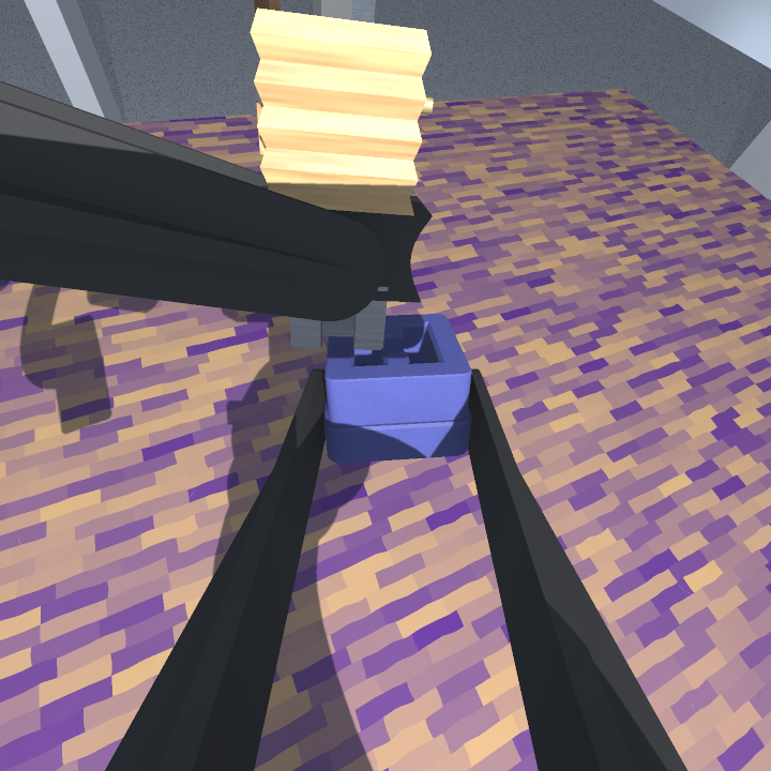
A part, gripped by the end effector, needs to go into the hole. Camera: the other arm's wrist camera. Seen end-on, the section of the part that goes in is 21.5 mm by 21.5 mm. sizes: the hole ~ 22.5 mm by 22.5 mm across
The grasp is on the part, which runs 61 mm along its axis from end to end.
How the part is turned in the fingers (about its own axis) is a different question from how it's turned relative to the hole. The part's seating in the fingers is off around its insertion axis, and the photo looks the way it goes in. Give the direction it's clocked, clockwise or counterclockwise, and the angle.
clockwise, 21°
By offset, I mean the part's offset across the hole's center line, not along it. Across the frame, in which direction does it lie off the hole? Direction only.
left
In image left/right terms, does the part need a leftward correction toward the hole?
No
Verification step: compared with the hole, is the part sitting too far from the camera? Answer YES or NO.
NO
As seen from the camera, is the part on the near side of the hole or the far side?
near
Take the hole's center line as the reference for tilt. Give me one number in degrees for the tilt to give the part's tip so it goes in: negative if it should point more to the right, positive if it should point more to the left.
-5°
